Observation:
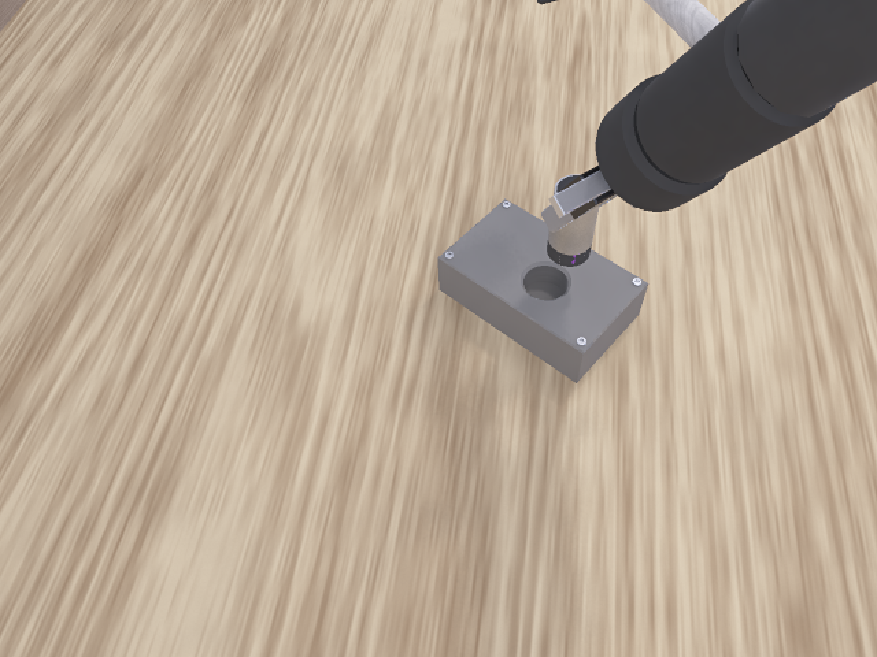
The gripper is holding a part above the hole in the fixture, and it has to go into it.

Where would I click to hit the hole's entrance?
[546, 280]

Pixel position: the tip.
[568, 250]

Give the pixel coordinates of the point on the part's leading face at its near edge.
[566, 266]

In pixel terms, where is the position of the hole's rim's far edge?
[548, 263]

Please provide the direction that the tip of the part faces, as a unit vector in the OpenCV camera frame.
[0.03, 0.58, 0.82]

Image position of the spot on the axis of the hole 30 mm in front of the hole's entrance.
[550, 249]

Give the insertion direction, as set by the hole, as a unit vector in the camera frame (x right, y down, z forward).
[0.03, 0.58, 0.82]

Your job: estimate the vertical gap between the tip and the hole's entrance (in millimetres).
29.3 mm

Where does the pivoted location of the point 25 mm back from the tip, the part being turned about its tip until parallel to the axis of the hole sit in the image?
[573, 221]

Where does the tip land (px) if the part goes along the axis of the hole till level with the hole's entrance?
[563, 281]
